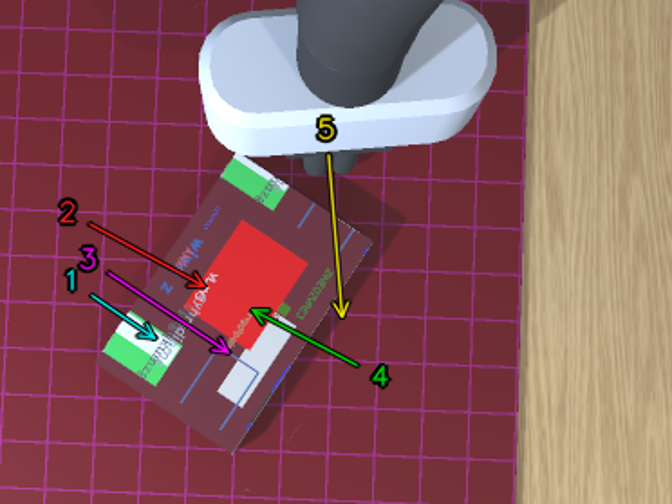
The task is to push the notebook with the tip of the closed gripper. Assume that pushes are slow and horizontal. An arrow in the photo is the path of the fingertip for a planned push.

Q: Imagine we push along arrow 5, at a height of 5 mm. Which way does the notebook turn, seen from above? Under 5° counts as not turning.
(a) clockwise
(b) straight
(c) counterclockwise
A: a
